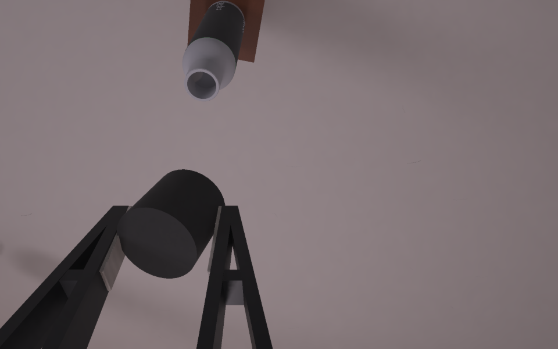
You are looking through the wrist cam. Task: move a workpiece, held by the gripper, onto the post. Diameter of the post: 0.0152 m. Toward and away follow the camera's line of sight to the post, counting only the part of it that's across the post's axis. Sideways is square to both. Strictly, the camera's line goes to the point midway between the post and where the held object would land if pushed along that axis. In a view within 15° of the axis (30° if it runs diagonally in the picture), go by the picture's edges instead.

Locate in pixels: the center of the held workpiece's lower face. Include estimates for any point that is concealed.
(191, 201)

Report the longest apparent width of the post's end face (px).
37 px

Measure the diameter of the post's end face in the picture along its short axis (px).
32 px

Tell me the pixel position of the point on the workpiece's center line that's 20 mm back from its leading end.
(157, 243)

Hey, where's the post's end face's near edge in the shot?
(206, 69)

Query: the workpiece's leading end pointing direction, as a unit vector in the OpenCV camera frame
[0.22, -0.45, 0.87]

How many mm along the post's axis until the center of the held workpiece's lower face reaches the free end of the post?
72.1 mm

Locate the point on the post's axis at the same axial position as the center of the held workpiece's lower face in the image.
(163, 191)

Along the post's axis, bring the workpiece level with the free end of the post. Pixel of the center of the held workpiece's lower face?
(219, 94)

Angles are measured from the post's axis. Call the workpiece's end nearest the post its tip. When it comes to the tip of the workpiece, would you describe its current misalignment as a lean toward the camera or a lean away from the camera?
Away

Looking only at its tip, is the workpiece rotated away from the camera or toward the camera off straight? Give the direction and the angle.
Away from the camera, 4°

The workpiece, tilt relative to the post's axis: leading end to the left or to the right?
Right

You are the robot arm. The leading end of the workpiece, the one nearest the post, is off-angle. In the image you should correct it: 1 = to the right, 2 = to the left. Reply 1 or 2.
2
